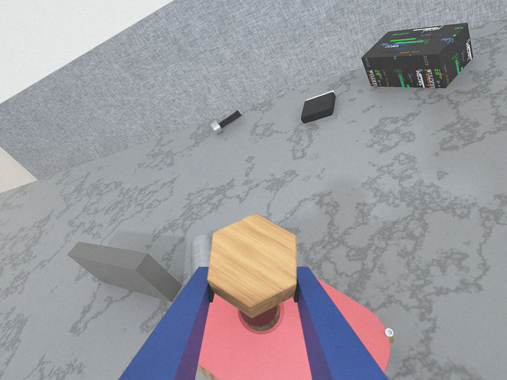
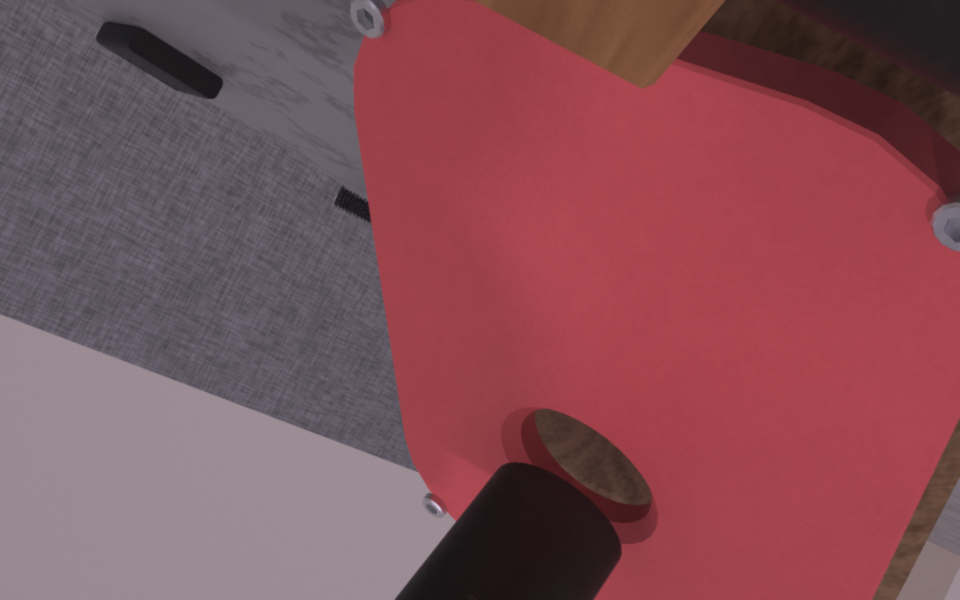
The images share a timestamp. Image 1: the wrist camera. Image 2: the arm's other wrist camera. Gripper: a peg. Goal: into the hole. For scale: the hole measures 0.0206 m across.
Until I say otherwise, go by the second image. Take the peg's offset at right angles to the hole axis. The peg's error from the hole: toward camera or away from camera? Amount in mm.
Away from camera, 1.2 mm.
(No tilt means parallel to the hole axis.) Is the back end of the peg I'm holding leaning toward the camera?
No.
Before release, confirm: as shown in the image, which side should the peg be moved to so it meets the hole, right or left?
Left
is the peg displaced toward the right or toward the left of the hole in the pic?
toward the right
